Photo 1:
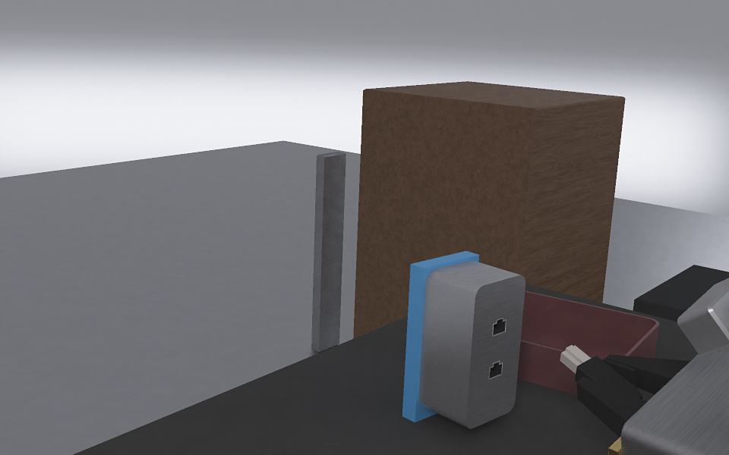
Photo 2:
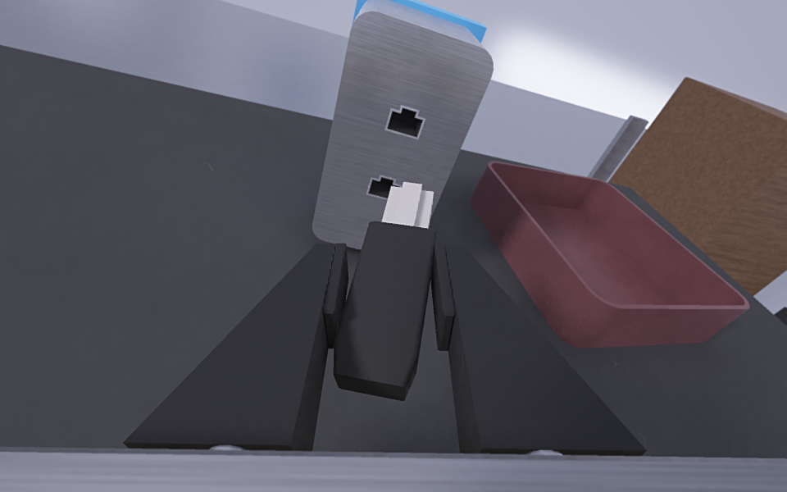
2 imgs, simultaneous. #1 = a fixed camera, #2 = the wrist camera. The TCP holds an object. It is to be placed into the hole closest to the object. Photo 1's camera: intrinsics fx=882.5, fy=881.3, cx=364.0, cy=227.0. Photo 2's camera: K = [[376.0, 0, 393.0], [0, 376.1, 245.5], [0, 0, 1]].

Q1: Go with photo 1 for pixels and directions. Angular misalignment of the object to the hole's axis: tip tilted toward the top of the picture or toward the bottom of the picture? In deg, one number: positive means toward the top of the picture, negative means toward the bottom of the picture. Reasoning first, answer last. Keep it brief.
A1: Tip at (567, 352)
30 mm back along its center line: (603, 382)
If it were straight, that would be at (610, 368)
The difference has a component of 15.8 px toward the bottom of the picture
At about 1.71 px/mm, that's 15.8 / 1.71 = 9.2 mm
Its back end leans asin(9.2 / 30) = 18° that way, so its tip points toward the top of the picture
So: 18

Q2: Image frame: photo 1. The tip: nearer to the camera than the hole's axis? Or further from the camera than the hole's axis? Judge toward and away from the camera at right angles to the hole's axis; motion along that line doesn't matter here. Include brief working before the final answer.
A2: Photo 1: tip at (567, 352), hole at (499, 327)
Photo 2: tip at (412, 196), hole at (404, 124)
Let g be the gap along the axis, d the offset away from photo 1's camera, and s the offset downward in photo 1
s ≈ 0.0 mm
In photo 1 it looks 43.2 mm out along the axis: 0.82 g + 0.57 d = 43.2
In photo 2 it looks 1.0 mm across the axis (right is positive): 0.71 d - 0.71 s = 1.0
Solving: g = 51.7 mm, d = 1.4 mm
So: further

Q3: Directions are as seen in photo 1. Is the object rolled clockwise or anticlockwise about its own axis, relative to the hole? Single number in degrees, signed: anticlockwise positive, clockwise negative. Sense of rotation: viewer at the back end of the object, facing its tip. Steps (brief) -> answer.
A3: Across its tip, its midline runs from (560, 356) to (574, 349)
Matched to the hole, that would run from (560, 354) to (573, 351)
So it's rolled about 15° anticlockwise
So: 15
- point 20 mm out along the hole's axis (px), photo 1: (524, 337)
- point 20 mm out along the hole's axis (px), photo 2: (406, 146)
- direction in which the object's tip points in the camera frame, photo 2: [0.19, -0.79, 0.59]
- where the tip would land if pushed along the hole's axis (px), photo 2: (407, 126)
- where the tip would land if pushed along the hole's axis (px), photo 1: (500, 328)

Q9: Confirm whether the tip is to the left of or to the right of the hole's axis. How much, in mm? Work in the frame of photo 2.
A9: right, 1.0 mm
